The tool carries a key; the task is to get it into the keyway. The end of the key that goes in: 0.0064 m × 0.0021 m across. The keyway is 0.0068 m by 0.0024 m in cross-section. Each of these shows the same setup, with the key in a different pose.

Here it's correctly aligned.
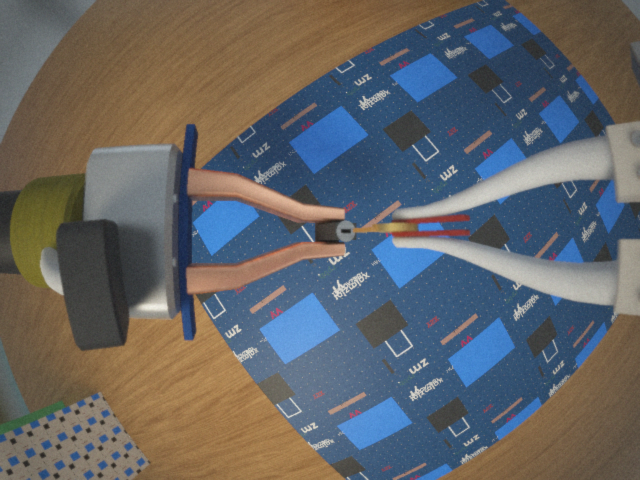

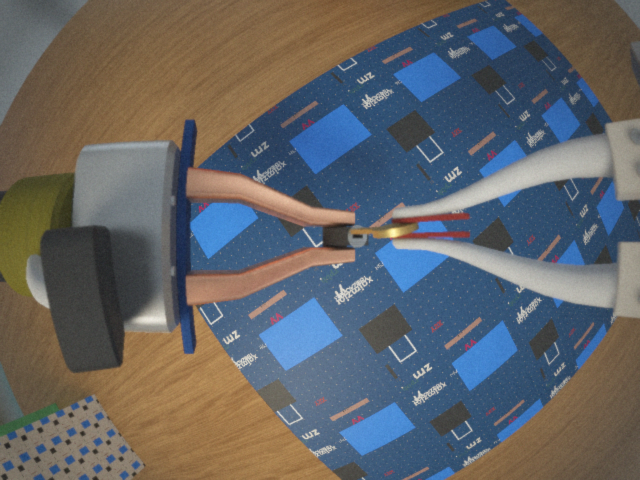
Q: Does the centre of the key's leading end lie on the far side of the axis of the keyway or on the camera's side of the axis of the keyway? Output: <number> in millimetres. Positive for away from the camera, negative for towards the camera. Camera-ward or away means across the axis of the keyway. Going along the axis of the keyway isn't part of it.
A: -3.2
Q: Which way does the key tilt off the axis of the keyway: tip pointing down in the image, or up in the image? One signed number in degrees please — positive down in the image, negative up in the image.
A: 0
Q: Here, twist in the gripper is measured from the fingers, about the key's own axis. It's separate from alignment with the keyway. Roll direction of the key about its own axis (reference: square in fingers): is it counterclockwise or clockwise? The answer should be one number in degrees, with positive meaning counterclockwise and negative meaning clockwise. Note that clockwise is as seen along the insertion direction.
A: 15
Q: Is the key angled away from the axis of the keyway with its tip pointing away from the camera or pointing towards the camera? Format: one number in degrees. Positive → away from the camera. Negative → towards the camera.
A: -2
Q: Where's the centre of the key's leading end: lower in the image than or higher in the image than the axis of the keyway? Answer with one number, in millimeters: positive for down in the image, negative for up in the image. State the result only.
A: -3.0
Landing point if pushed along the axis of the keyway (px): (352, 231)
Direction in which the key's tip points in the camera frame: [-0.44, 0.00, 0.90]
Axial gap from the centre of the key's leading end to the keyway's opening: 0.2 mm

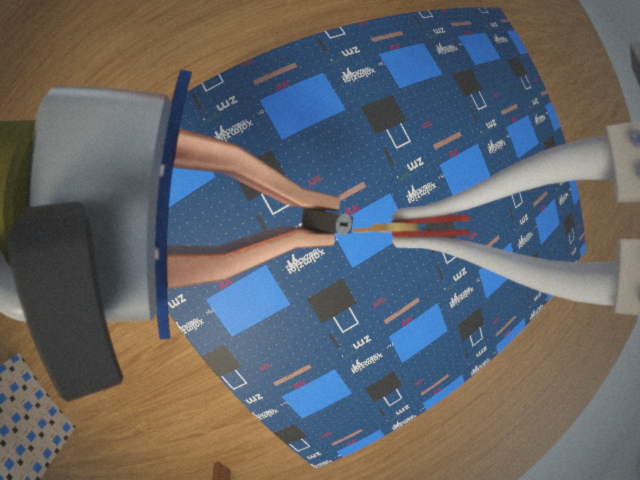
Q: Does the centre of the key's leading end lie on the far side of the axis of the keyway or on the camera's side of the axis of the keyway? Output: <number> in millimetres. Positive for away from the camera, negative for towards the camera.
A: 1.8
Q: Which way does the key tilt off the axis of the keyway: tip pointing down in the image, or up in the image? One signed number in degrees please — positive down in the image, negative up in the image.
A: 9
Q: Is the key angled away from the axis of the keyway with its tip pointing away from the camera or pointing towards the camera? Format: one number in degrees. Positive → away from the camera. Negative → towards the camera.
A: 20
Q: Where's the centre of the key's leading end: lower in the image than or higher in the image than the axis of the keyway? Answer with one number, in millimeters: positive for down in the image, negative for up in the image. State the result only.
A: 1.7
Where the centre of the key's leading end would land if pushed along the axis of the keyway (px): (345, 228)
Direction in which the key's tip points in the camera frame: [-0.38, 0.00, 0.92]
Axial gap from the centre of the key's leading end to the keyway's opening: 8.0 mm

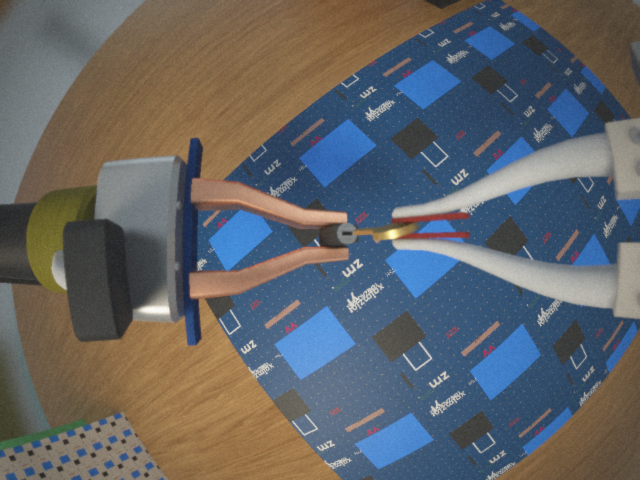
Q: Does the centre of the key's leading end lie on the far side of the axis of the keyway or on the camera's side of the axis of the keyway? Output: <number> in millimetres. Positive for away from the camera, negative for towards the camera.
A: 1.4
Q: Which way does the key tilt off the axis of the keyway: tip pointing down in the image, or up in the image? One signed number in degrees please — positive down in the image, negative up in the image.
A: -7
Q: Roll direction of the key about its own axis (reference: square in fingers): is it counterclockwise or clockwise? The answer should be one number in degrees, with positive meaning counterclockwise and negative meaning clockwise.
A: 18
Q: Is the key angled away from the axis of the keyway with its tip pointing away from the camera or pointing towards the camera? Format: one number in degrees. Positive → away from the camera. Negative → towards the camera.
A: -4
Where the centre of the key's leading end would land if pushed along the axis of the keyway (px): (349, 233)
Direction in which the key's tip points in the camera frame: [-0.38, 0.00, 0.92]
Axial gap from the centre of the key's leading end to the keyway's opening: 8.6 mm

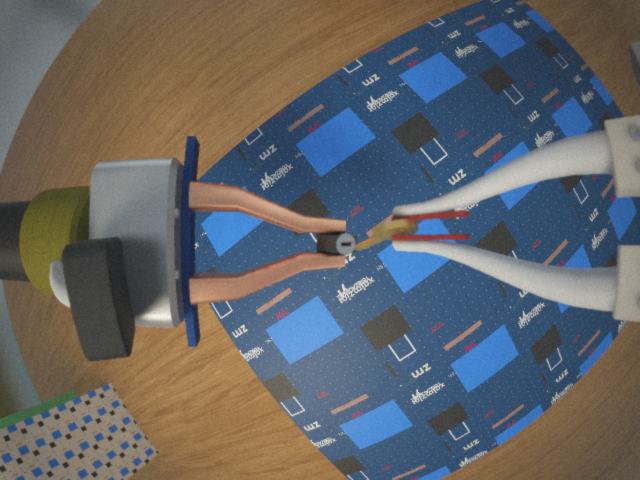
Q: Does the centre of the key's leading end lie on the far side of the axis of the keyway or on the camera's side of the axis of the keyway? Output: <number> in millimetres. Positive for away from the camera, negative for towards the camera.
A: 1.5
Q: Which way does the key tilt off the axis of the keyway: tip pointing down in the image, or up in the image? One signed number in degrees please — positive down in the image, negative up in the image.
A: 17
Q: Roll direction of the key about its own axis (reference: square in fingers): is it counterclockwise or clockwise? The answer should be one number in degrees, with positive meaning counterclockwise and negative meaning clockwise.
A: 0
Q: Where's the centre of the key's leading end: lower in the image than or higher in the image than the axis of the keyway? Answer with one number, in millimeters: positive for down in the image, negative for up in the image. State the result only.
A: 1.7
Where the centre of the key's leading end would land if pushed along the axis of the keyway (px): (348, 247)
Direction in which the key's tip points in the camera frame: [-0.35, 0.26, 0.90]
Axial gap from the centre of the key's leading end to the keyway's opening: 12.3 mm

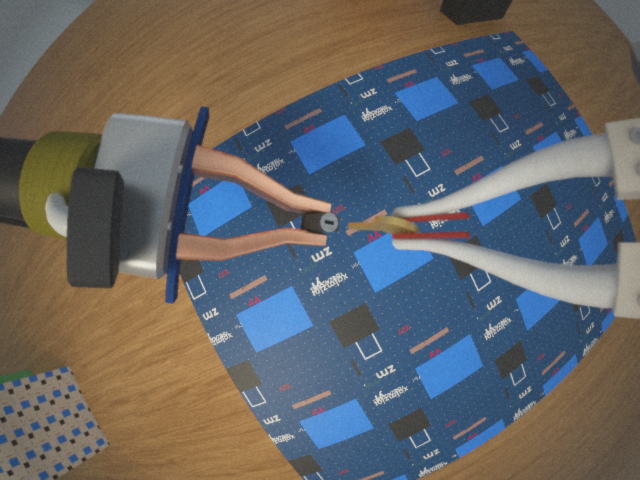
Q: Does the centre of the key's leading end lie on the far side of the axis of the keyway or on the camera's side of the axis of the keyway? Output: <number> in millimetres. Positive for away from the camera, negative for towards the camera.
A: -2.4
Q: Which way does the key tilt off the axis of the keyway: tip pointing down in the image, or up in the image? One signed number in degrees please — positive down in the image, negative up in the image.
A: -2
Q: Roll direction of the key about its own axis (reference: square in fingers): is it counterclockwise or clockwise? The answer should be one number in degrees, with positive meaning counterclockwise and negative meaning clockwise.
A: -17
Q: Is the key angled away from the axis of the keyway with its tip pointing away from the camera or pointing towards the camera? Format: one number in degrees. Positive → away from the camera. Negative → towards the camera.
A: -4
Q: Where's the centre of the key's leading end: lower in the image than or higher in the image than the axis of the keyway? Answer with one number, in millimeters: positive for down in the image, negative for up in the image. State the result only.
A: 3.1
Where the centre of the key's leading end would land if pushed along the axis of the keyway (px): (326, 227)
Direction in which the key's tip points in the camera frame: [-0.49, -0.05, 0.87]
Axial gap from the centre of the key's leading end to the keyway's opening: 28.4 mm

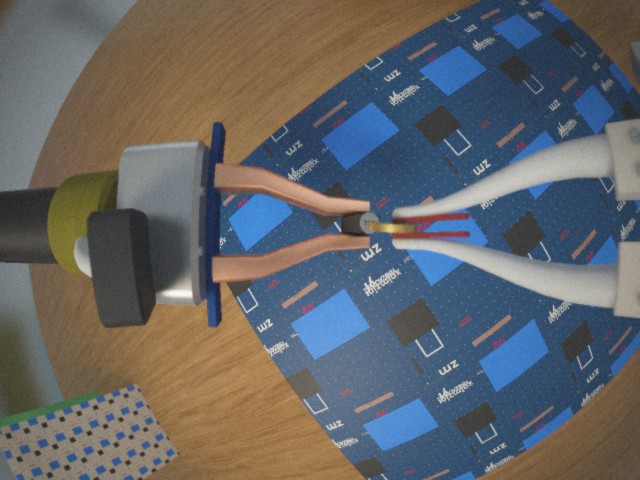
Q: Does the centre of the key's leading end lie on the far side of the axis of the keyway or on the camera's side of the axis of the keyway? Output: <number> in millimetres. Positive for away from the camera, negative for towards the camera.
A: -2.4
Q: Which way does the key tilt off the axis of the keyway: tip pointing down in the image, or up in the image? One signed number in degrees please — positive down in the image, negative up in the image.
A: -5
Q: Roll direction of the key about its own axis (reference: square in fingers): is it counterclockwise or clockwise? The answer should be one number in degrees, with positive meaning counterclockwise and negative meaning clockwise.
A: 0
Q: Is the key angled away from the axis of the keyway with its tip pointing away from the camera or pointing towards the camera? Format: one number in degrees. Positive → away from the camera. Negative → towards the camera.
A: 7
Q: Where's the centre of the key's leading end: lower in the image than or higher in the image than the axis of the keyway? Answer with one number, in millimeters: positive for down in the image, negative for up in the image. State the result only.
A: 0.2
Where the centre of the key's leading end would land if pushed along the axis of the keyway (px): (365, 223)
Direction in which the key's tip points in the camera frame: [-0.13, -0.11, 0.99]
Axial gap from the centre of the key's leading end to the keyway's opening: 5.2 mm

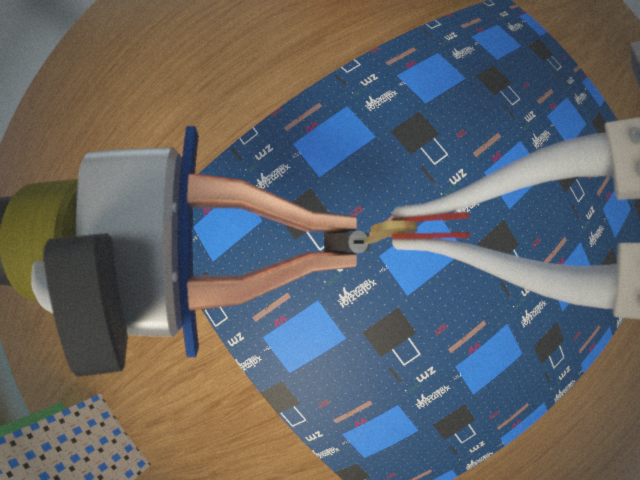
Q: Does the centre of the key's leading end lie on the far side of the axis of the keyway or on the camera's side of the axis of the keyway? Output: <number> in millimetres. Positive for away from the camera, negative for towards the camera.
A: 6.0
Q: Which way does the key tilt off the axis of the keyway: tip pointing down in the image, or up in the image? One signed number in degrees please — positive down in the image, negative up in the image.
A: 9
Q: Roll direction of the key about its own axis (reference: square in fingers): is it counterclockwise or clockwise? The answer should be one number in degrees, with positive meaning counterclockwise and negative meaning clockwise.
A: 0
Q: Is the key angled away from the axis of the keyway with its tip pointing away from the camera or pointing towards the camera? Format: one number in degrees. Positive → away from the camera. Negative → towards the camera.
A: 14
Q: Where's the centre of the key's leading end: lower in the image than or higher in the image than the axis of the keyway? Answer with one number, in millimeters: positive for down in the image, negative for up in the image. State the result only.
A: -0.2
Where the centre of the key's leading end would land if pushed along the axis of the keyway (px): (367, 241)
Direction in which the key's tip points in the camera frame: [-0.15, 0.16, 0.97]
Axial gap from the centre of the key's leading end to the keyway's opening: 0.5 mm
